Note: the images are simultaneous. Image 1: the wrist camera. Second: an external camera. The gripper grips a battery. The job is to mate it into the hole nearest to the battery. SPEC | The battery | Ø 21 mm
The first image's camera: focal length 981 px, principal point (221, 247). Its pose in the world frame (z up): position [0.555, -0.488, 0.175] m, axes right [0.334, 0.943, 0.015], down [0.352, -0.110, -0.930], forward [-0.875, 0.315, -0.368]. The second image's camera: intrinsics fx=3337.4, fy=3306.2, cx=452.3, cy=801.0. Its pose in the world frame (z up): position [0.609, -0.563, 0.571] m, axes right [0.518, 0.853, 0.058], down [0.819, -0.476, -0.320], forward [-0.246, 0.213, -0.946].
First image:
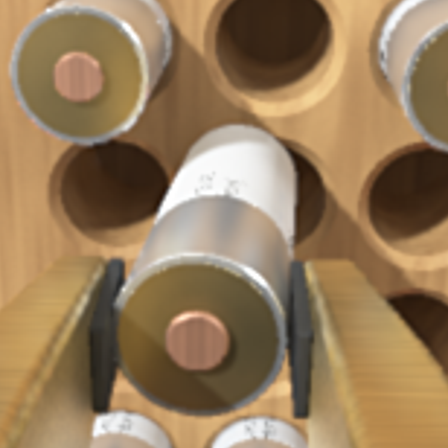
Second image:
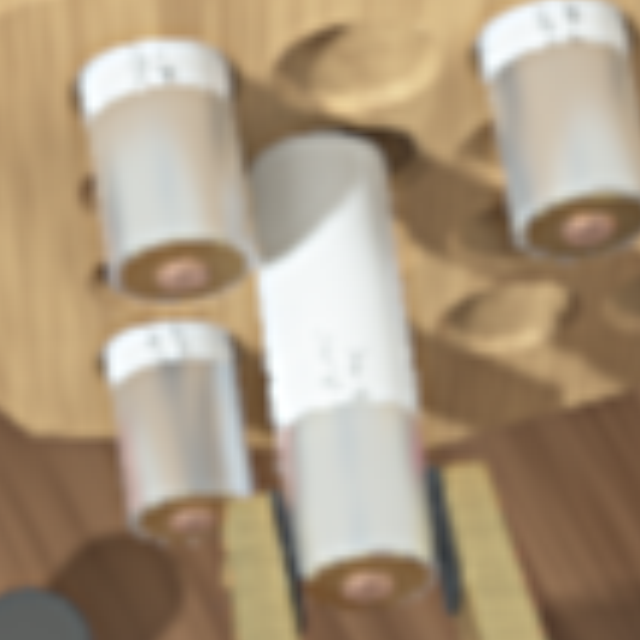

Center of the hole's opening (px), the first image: (269, 202)
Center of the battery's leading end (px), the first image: (238, 180)
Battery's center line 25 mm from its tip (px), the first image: (227, 222)
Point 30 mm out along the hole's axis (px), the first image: (268, 263)
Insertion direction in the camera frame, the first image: [0.05, -0.37, 0.93]
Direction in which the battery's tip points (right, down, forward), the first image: [0.08, -0.33, 0.94]
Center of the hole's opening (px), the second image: (350, 167)
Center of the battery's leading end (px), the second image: (315, 170)
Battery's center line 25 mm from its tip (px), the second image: (333, 312)
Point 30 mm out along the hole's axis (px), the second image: (379, 340)
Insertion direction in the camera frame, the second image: [-0.16, -0.94, 0.31]
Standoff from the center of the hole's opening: 3 mm
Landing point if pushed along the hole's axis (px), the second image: (313, 155)
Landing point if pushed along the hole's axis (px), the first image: (238, 176)

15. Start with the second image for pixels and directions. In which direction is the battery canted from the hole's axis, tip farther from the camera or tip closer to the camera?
Farther

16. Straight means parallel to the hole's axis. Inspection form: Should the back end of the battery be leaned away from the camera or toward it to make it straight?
The back end should be leaned 3° away from the camera.

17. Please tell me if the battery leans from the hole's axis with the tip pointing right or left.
Right

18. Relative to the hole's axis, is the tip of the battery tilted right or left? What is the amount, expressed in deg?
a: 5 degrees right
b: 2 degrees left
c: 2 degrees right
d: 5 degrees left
c

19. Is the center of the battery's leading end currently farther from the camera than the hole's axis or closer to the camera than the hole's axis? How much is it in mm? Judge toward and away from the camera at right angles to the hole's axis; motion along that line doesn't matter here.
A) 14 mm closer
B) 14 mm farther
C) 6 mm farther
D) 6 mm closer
D

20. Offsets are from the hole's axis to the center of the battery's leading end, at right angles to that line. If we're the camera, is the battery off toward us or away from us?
toward us

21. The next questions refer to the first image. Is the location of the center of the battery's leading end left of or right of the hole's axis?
Left

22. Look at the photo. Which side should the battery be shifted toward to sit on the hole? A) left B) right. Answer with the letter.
B

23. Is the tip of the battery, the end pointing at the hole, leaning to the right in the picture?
Yes

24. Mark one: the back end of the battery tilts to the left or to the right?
left

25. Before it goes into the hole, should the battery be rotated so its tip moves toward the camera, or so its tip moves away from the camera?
It should be rotated so its tip moves toward the camera.

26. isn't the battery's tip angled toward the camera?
no
